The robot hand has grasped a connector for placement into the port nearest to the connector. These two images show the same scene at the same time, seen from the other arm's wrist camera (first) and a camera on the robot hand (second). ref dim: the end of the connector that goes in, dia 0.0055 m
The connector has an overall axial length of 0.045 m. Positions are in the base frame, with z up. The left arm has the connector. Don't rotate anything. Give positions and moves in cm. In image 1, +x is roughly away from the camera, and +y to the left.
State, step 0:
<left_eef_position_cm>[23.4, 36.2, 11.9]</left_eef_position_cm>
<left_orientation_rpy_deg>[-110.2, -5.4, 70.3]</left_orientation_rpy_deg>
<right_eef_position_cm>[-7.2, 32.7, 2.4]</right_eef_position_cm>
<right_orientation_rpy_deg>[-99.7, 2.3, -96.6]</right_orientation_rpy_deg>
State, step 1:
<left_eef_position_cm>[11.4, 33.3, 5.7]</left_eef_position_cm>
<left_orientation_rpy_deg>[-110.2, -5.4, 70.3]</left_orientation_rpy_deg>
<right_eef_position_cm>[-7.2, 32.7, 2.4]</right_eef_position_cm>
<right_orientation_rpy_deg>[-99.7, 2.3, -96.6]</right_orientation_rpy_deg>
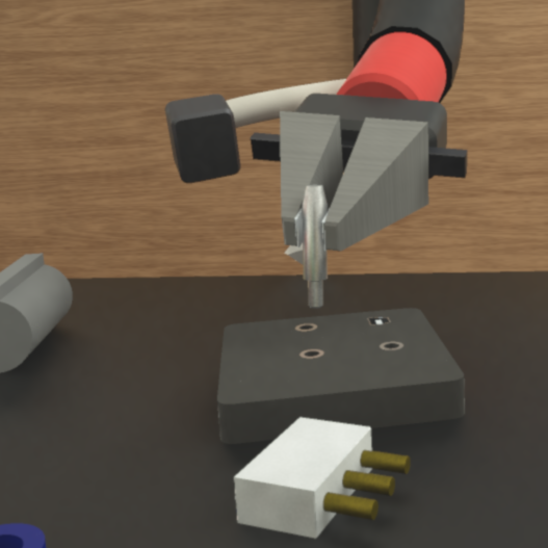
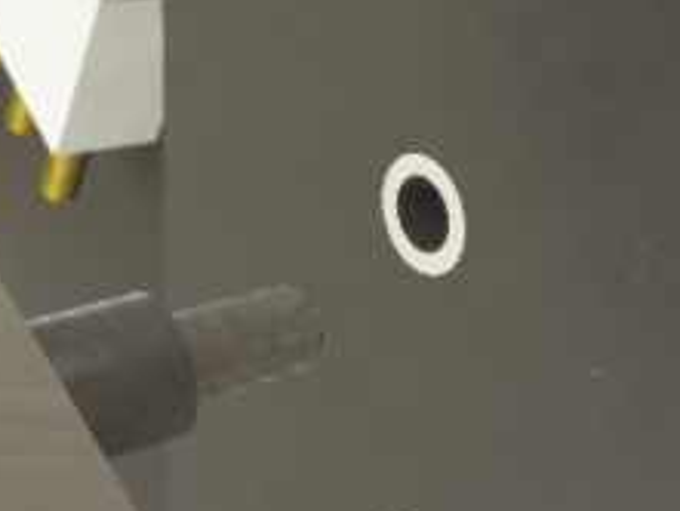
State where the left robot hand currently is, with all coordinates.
[11.4, 33.3, 5.7]
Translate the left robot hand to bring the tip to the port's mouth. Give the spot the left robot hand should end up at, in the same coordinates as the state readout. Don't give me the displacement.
[10.6, 33.5, 4.2]
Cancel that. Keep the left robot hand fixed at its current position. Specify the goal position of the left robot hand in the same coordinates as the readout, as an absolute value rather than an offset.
[11.4, 33.3, 5.7]
